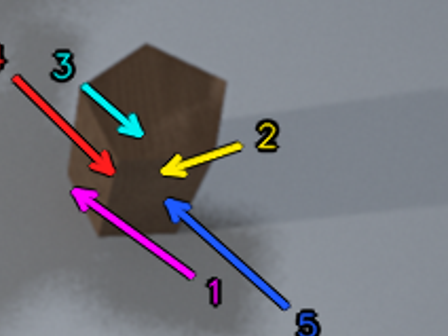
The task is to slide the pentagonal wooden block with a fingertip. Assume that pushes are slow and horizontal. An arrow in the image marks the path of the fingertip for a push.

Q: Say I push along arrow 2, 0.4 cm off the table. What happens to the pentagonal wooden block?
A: It slides along with almost no turn.
